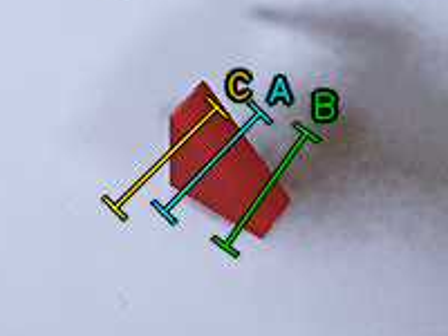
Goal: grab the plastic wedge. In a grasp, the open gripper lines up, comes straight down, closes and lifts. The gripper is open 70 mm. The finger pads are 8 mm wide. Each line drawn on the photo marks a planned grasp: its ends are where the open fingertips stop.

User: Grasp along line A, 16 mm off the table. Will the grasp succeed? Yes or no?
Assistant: Yes
